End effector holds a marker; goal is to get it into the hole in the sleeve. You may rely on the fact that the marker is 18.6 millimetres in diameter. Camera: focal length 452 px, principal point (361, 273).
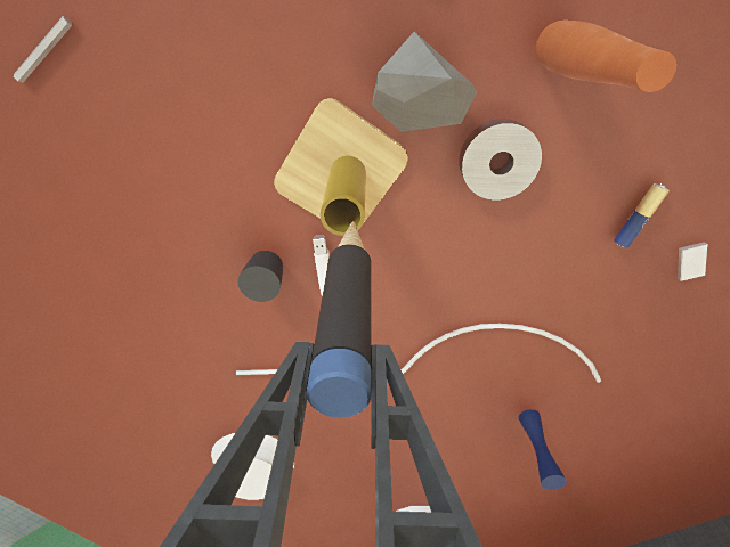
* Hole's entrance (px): (342, 215)
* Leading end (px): (353, 223)
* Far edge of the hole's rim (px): (340, 232)
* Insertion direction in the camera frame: [0.02, -0.53, 0.85]
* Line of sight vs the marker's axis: 25°
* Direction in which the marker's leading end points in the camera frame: [0.02, -0.53, 0.85]
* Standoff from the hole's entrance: 9.4 mm
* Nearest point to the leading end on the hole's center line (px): (341, 223)
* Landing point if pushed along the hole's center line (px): (353, 215)
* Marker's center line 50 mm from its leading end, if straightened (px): (348, 275)
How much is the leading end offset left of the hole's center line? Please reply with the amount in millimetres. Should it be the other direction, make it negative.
-5.9
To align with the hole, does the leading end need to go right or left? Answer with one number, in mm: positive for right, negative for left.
-5.9
